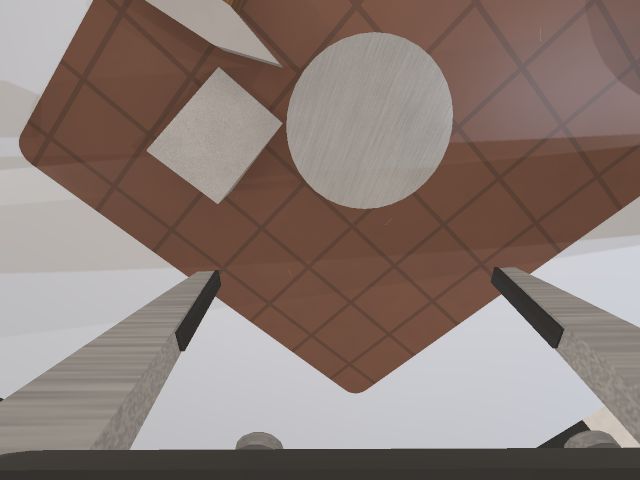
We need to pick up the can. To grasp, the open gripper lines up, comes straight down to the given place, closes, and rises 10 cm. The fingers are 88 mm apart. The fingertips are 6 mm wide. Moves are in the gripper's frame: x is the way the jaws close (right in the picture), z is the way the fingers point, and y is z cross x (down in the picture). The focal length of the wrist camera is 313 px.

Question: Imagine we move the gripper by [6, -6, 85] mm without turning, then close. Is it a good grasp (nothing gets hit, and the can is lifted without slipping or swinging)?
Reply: No.

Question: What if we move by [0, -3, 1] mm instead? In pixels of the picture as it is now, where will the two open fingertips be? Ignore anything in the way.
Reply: [220, 268] and [491, 264]

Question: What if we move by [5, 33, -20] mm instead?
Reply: [232, 403] and [520, 401]
